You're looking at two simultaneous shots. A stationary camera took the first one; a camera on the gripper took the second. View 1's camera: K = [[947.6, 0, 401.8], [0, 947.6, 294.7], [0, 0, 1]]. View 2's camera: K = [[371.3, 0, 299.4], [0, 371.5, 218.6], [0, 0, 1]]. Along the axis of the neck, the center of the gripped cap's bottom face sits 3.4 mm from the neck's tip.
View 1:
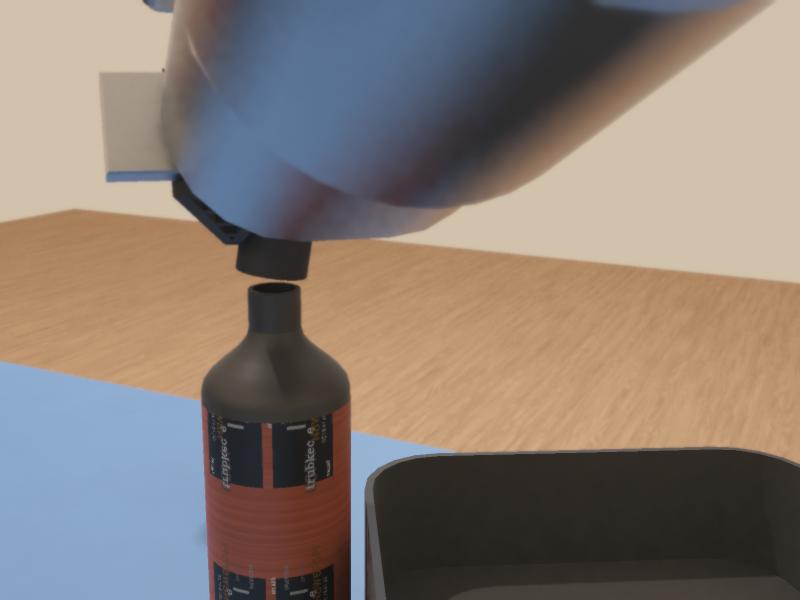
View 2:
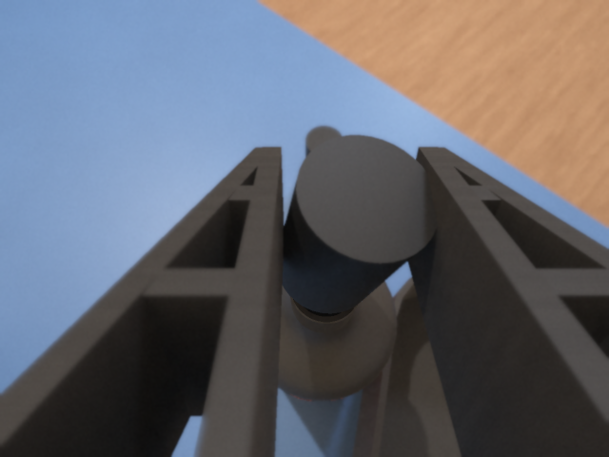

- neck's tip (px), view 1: [274, 287]
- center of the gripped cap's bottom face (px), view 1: [271, 273]
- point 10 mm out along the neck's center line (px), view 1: [273, 253]
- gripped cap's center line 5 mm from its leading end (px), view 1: [273, 256]
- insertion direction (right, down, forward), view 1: [-0.01, 0.97, 0.25]
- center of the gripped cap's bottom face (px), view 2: [325, 263]
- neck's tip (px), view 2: [325, 286]
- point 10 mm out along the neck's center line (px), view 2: [328, 271]
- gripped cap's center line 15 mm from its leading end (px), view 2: [344, 232]
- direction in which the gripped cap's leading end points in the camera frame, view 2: [-0.15, 0.45, 0.88]
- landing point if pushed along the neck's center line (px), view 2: [324, 268]
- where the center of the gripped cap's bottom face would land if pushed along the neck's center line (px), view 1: [271, 284]

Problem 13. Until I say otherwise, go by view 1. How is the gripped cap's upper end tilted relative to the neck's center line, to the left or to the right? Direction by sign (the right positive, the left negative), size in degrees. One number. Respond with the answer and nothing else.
9

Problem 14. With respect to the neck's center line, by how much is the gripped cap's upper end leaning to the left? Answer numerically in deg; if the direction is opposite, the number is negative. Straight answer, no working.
-9

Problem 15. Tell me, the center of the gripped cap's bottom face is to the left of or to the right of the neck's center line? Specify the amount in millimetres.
0.7 mm left

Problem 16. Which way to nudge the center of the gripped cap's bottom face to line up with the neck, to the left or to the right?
right

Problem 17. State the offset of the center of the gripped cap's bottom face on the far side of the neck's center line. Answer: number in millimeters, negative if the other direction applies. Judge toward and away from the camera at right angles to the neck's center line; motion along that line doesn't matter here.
3.8

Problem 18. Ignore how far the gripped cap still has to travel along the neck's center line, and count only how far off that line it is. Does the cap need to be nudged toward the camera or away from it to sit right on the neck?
Toward it

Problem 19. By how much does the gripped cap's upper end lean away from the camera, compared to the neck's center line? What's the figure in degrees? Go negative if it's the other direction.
3

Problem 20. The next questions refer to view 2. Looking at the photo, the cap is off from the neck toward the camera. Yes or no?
No
